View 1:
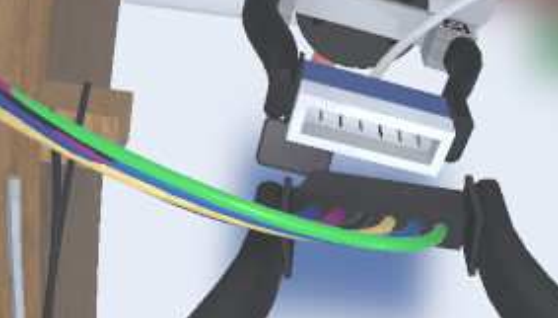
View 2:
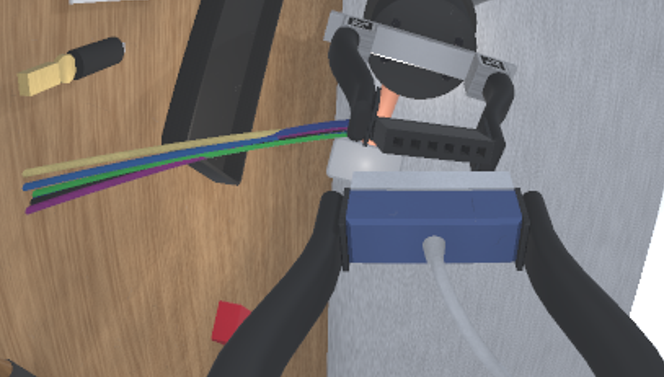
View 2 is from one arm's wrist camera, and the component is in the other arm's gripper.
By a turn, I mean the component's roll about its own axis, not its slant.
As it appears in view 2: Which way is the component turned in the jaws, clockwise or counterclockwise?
counterclockwise
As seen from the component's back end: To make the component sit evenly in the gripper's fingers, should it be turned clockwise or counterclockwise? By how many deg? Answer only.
counterclockwise, 6°
